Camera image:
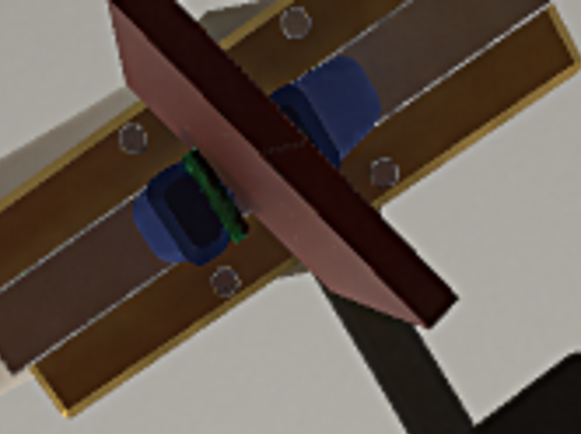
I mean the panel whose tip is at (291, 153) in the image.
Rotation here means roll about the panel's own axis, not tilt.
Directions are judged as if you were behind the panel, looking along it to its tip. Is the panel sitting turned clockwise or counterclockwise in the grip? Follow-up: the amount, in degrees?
13 degrees clockwise
